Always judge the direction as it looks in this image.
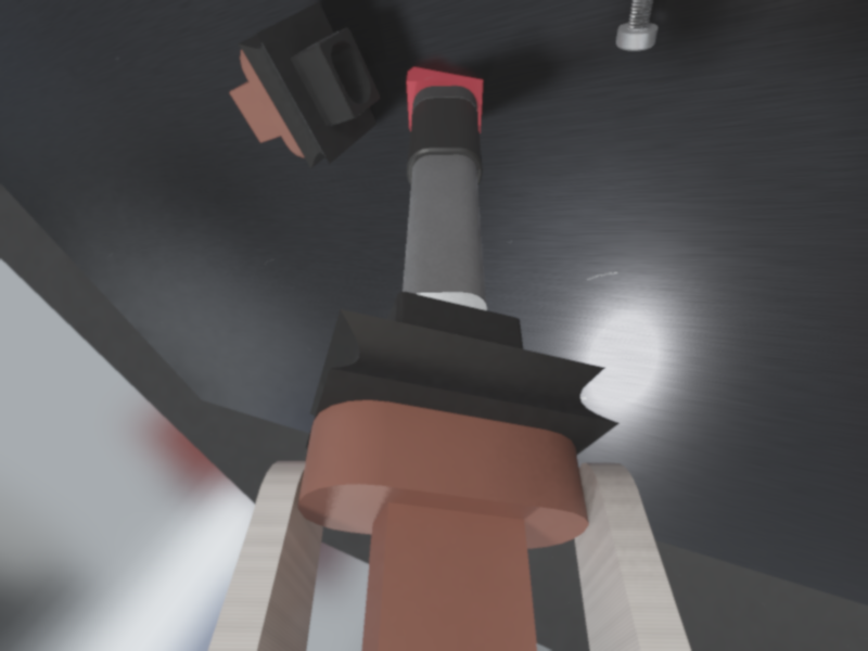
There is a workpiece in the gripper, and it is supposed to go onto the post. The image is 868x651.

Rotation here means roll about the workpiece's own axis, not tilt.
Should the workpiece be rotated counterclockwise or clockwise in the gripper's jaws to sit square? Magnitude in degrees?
Counterclockwise, 20°

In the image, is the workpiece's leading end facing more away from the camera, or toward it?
Away

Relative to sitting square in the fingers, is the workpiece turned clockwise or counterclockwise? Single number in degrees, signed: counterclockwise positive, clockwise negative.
-20
